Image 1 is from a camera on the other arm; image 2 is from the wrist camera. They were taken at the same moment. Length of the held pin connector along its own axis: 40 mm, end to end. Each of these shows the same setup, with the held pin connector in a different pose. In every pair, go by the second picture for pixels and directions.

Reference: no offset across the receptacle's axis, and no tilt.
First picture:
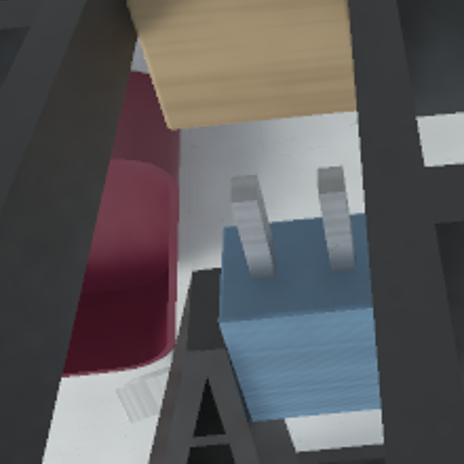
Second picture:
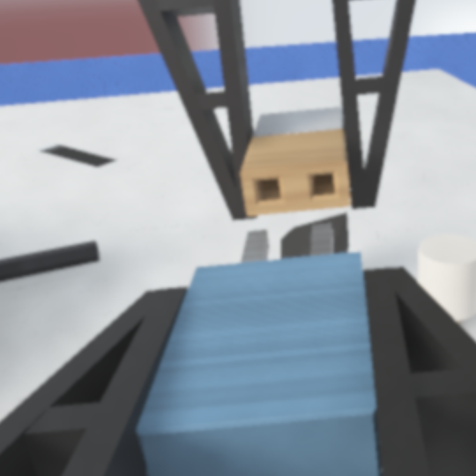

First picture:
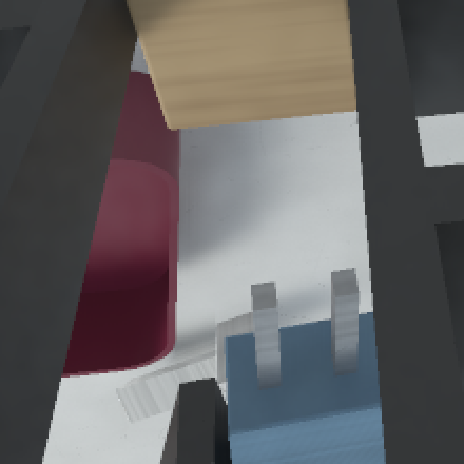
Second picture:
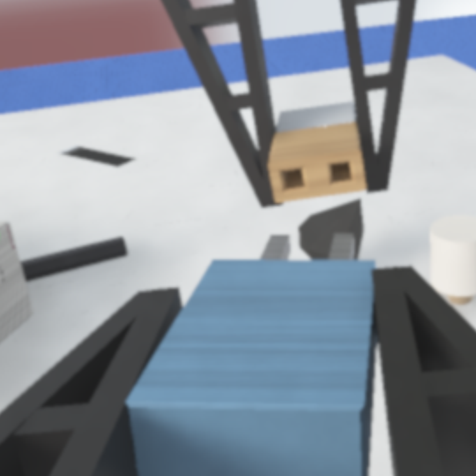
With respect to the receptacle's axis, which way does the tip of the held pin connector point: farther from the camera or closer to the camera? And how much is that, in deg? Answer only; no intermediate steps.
4° farther
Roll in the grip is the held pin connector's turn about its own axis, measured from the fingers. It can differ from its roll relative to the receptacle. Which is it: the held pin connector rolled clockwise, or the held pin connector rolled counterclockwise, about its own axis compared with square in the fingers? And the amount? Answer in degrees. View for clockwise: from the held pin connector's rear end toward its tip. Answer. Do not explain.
4° clockwise
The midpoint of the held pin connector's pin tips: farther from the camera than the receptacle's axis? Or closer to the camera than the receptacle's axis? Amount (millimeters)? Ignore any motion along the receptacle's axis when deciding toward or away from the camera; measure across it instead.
2.8 mm closer
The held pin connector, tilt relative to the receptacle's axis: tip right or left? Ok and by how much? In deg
6° right
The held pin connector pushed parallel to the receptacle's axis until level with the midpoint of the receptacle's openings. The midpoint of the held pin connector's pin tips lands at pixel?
(315, 160)
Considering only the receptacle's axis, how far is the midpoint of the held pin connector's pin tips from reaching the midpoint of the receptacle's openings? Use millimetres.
29.9 mm

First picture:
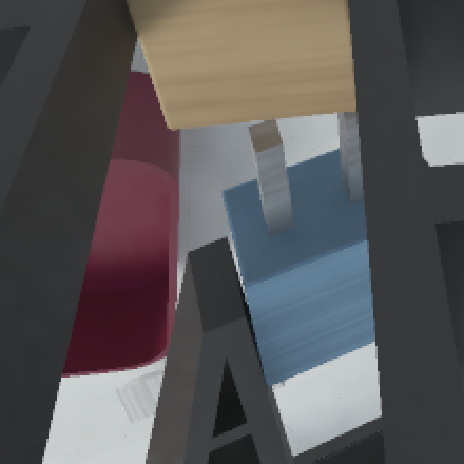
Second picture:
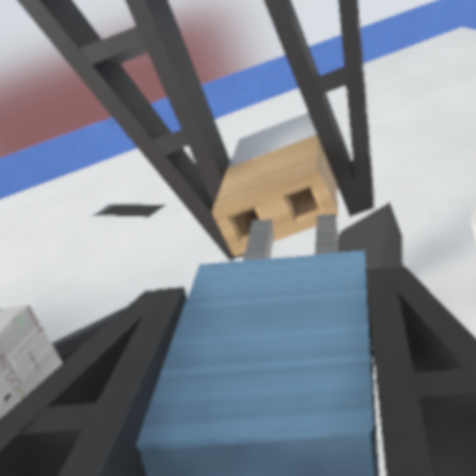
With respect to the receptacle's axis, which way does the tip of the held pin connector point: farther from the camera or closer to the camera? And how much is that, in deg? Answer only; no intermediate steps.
3° closer
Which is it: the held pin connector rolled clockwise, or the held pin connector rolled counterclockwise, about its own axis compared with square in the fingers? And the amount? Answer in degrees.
0°
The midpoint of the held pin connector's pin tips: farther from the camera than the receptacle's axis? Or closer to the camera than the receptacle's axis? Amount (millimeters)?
1.6 mm closer
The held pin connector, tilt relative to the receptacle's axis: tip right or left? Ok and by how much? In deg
1° right
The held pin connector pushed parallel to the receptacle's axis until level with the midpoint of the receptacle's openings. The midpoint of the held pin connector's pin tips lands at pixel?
(297, 205)
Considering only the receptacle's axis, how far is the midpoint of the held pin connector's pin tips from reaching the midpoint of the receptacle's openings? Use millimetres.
6.2 mm

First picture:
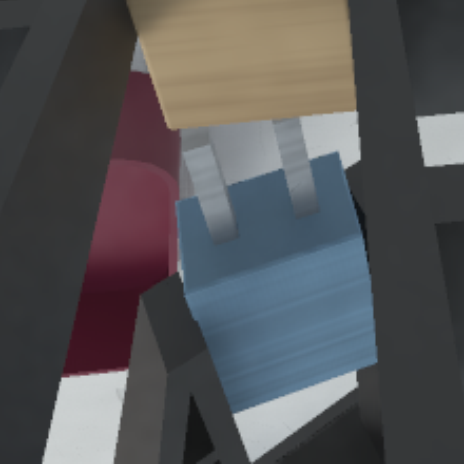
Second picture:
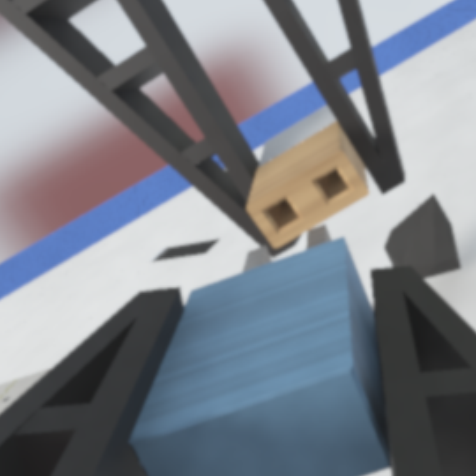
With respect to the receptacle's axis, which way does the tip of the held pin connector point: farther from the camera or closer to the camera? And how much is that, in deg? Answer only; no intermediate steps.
3° farther
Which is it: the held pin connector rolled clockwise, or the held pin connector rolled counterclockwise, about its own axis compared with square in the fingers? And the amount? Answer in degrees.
15° counterclockwise
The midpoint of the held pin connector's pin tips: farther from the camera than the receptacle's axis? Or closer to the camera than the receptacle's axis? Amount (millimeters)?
3.2 mm farther
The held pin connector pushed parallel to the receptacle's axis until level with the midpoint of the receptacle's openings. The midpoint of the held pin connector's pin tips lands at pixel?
(292, 221)
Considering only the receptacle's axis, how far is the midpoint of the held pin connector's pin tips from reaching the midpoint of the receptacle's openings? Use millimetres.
8.1 mm
